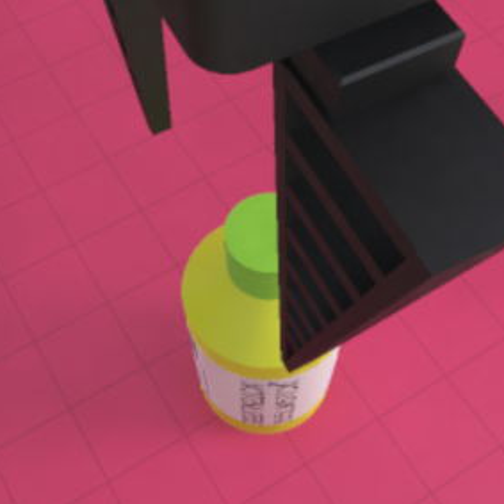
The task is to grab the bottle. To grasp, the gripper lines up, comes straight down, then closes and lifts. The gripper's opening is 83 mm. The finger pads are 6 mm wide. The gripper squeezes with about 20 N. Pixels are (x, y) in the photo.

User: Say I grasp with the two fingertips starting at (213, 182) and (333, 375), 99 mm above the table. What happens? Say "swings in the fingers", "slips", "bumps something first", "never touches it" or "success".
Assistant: success
